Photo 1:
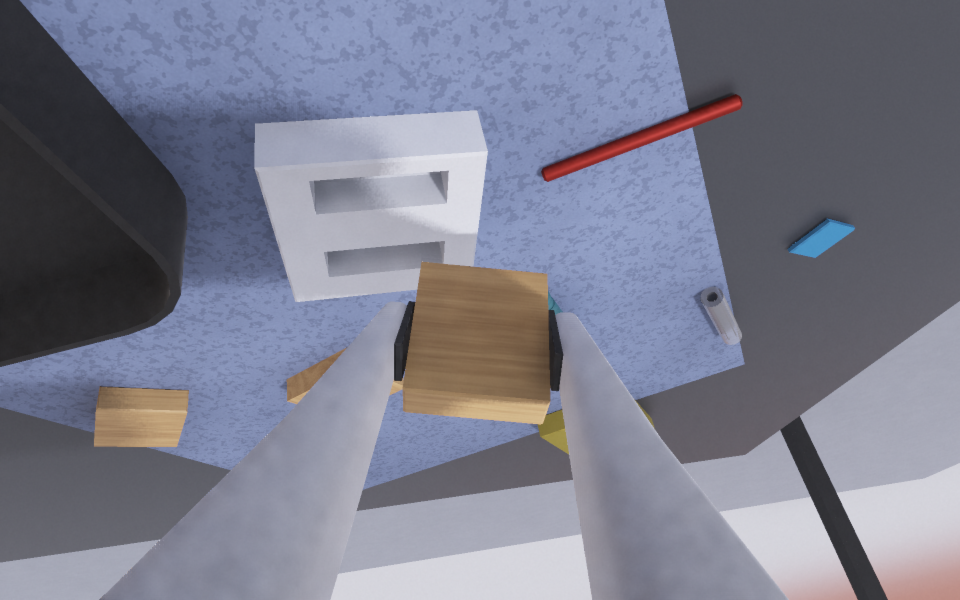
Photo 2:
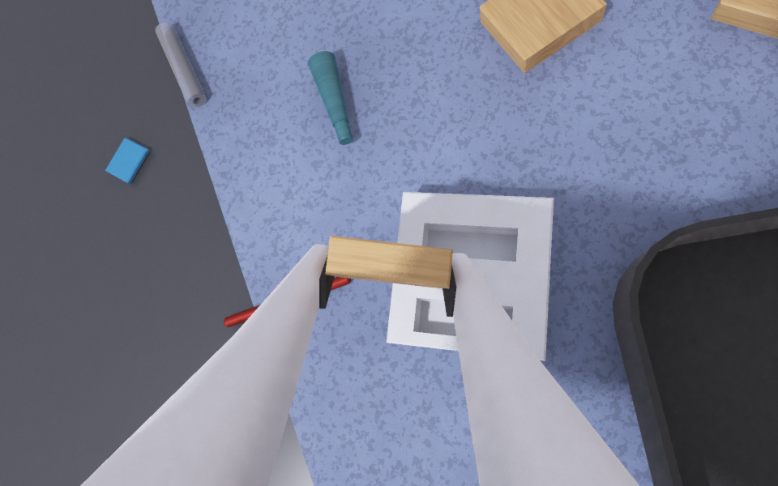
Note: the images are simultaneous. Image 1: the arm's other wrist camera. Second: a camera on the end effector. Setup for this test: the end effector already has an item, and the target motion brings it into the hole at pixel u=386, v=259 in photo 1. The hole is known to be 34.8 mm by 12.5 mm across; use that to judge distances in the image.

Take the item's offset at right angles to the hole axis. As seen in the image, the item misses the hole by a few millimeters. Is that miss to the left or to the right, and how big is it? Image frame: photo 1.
To the right, 26 mm

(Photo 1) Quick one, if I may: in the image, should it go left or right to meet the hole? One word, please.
left

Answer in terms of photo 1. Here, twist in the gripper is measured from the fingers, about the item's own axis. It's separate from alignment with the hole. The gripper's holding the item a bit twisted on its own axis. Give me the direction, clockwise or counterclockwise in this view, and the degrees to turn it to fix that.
Counterclockwise, 3°

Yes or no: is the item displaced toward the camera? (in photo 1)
Yes

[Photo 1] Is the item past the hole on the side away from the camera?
No

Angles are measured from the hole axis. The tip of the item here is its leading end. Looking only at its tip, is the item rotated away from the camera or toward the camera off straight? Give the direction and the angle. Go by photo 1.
Away from the camera, 8°

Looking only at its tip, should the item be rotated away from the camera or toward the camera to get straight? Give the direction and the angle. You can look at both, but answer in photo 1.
Toward the camera, 8°

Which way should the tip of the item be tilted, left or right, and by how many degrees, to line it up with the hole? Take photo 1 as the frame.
Left, 13 degrees
